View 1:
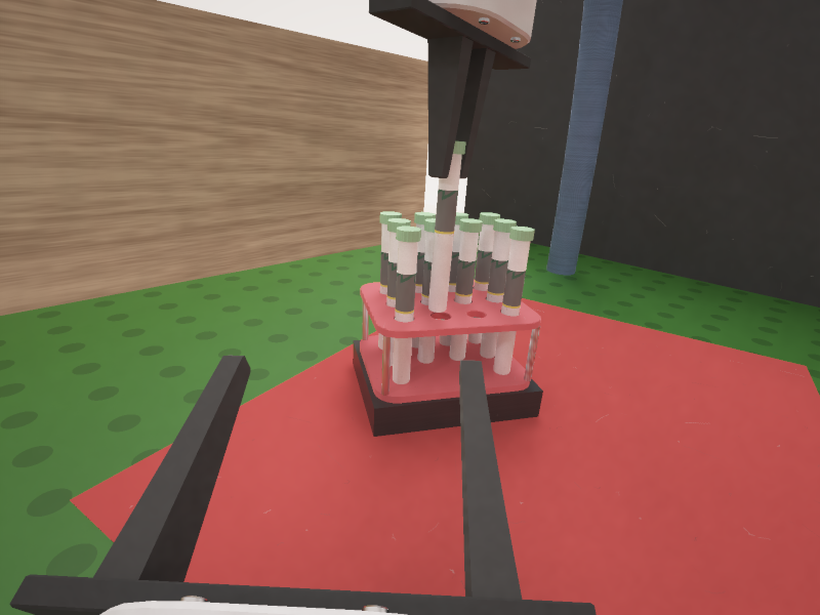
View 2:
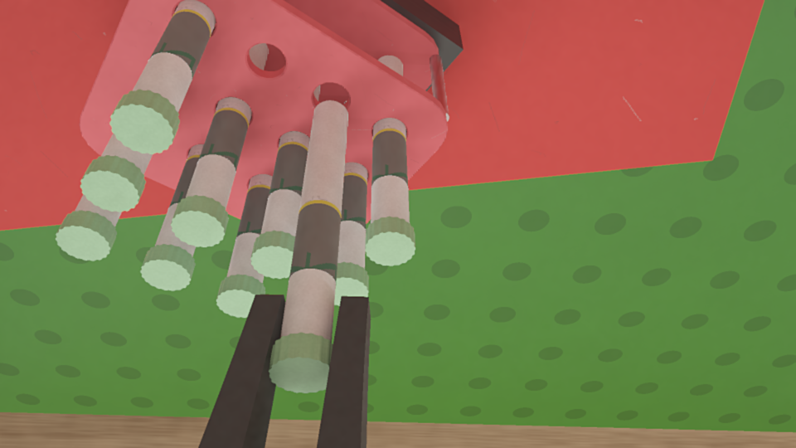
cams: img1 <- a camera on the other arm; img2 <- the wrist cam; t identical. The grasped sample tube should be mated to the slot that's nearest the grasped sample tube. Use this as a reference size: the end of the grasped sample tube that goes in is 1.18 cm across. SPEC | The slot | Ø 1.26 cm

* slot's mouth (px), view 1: (441, 315)
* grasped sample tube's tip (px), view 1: (437, 309)
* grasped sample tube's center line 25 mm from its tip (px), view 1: (440, 272)
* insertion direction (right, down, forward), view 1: [-0.05, 0.93, 0.37]
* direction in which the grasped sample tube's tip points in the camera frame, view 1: [-0.06, 0.92, 0.38]
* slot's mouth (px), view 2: (331, 99)
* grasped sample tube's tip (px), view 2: (331, 113)
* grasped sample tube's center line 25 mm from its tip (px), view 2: (326, 159)
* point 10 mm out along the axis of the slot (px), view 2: (329, 116)
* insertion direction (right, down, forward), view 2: [-0.01, -0.71, 0.70]
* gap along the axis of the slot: 3.5 mm
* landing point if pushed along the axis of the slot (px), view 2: (331, 107)
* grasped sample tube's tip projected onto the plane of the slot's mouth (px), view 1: (436, 314)
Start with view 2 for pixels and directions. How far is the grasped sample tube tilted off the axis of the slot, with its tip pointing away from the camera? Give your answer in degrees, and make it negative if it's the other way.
1
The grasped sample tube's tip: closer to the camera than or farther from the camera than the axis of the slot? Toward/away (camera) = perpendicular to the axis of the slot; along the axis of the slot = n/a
farther
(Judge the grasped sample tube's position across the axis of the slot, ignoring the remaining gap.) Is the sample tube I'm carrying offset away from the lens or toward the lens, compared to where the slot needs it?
It's offset away from the lens.
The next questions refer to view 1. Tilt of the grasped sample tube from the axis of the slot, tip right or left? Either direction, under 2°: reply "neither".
neither
